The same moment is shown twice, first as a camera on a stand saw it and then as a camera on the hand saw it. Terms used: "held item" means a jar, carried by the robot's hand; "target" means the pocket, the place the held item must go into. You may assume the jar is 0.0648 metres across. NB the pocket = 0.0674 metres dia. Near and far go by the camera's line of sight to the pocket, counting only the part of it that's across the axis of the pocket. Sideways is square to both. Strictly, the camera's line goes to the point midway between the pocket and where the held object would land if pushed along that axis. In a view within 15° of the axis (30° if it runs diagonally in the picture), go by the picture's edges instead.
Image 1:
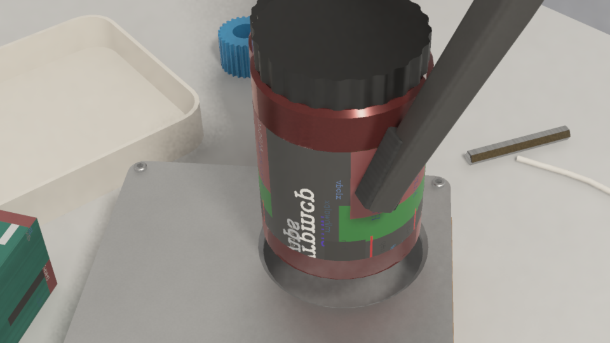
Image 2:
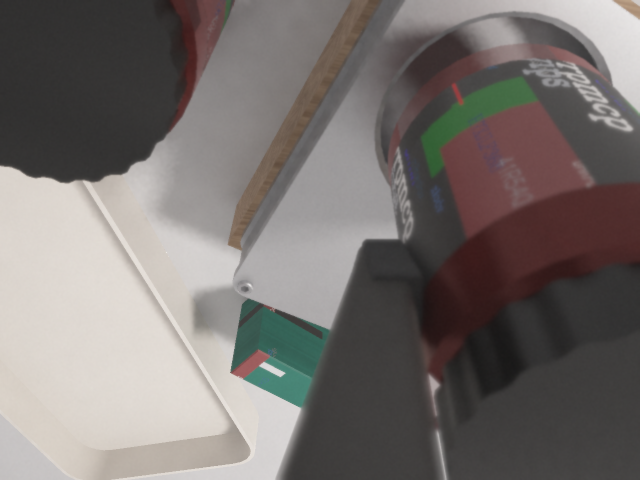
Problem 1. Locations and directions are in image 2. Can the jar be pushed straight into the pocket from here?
Yes. It's lined up and straight, so guide it straight in.
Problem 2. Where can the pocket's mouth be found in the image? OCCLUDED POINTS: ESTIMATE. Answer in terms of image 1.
(342, 242)
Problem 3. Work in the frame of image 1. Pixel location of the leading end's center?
(341, 223)
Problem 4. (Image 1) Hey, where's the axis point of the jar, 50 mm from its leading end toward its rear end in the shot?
(341, 129)
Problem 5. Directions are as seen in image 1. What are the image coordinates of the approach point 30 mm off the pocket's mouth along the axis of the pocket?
(342, 190)
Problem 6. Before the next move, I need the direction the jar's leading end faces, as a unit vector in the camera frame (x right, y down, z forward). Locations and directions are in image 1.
[0.03, 0.74, 0.67]
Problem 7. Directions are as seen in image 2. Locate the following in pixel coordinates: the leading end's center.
(498, 152)
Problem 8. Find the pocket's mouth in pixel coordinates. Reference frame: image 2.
(491, 131)
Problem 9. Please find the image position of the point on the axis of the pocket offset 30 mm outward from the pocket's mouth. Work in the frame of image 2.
(516, 185)
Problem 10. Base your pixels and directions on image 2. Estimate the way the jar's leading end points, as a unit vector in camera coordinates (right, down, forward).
[0.01, -0.63, 0.78]
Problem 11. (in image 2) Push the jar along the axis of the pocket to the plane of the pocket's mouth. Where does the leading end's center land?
(490, 133)
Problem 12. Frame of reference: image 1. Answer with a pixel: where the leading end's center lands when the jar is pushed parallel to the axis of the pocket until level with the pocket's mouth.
(341, 242)
